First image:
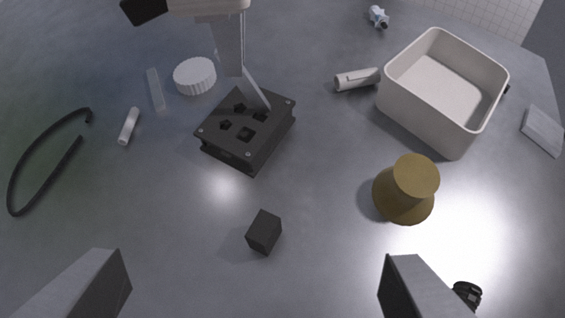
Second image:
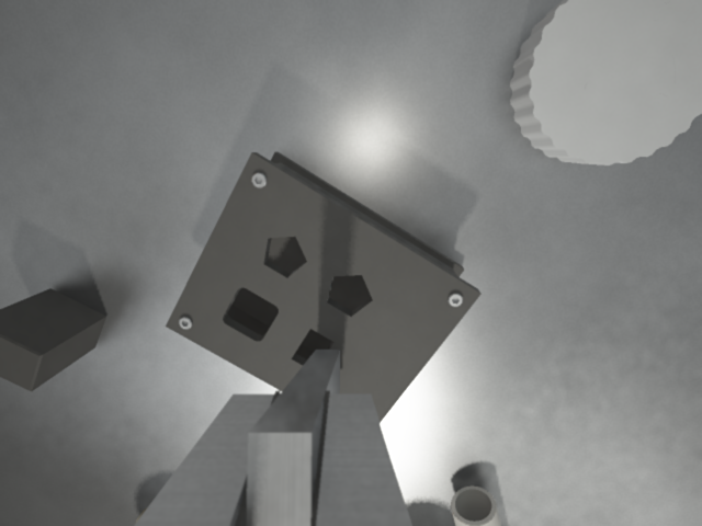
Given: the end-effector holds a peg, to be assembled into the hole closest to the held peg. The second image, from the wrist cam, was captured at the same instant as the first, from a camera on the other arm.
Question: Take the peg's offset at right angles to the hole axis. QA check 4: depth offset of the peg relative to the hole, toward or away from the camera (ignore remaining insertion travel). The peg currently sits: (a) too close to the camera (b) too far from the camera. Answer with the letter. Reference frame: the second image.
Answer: b
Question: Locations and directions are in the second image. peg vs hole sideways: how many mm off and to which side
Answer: 6.5 mm, right
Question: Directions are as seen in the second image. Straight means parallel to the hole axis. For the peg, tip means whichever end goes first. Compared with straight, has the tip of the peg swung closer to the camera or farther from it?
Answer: farther
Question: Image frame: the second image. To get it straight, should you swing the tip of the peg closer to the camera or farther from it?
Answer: closer
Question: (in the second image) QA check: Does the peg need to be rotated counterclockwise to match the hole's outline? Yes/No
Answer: No
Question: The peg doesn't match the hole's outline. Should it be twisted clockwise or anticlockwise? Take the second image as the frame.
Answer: clockwise
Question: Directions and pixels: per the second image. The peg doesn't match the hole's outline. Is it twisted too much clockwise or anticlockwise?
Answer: anticlockwise
